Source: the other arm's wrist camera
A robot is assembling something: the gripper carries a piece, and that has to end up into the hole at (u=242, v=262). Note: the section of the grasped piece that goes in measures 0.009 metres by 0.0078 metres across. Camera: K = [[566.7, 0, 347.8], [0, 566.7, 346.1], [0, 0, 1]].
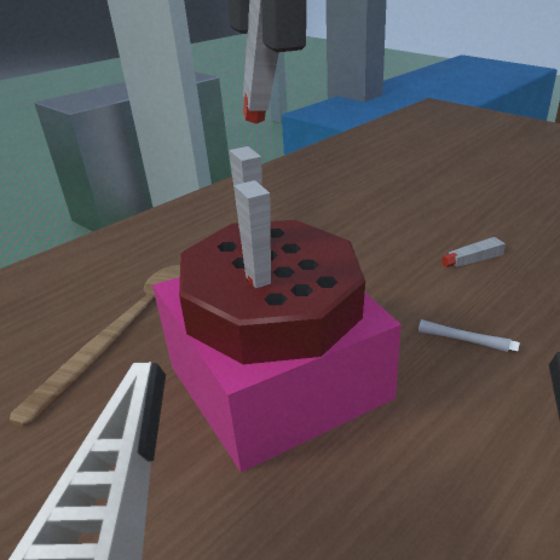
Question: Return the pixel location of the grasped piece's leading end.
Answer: (253, 117)
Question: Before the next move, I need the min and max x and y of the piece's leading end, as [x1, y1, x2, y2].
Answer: [243, 111, 263, 123]
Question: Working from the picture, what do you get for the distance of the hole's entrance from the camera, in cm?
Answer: 27.5 cm
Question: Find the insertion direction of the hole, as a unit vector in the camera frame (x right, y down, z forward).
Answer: [-0.04, 0.75, 0.66]
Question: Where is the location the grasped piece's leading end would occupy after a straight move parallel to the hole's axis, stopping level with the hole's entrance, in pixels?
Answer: (262, 257)
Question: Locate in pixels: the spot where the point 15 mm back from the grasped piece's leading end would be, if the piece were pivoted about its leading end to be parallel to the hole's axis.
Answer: (251, 77)
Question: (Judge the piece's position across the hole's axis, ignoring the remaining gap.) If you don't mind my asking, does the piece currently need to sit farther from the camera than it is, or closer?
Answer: closer
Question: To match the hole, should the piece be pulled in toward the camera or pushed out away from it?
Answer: Pulled in
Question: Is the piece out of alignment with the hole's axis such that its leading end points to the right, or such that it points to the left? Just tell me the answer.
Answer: left
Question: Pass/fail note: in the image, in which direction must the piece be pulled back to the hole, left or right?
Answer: Left
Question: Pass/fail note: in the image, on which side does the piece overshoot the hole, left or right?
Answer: Right
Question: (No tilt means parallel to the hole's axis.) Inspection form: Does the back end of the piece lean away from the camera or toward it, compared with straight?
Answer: The back end leans 15° toward the camera.
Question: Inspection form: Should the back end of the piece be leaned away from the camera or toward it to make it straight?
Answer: The back end should be leaned 15° away from the camera.
